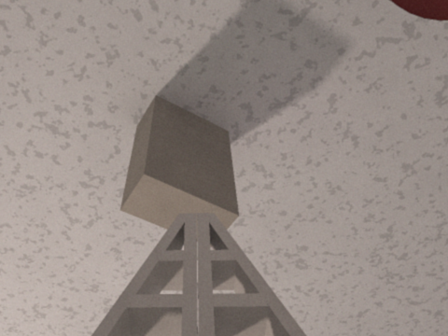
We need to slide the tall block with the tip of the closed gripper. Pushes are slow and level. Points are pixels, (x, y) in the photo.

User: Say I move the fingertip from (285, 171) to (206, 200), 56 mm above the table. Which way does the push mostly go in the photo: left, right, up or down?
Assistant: left

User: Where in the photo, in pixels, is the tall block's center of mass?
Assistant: (181, 165)

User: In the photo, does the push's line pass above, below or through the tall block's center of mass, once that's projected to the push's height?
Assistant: Below it

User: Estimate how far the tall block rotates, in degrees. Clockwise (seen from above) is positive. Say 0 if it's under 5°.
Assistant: 37
